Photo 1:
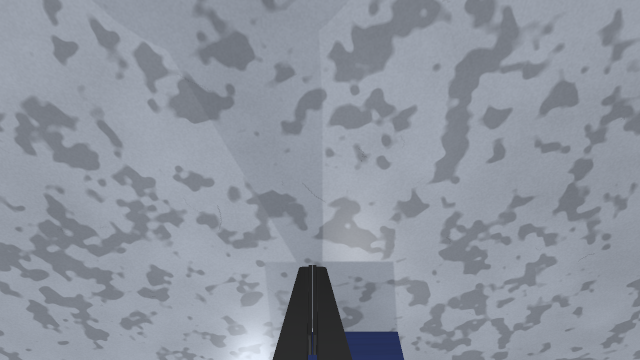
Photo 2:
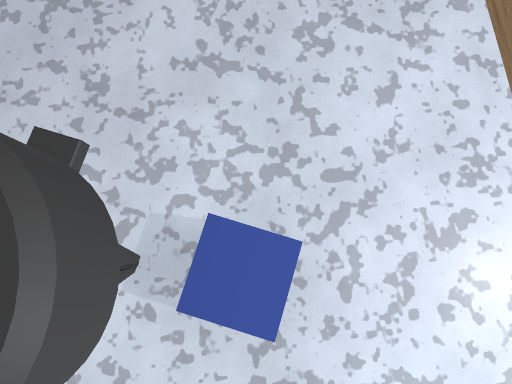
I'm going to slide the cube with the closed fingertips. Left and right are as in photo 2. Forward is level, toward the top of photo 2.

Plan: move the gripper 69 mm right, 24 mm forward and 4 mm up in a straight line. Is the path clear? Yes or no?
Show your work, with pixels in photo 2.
Path of the gripper's tip: (130, 261) to (249, 219)
Height above the table: 5 mm to 10 mm
After 41 mm, a finger hits the cube at (198, 244).
Answer: No
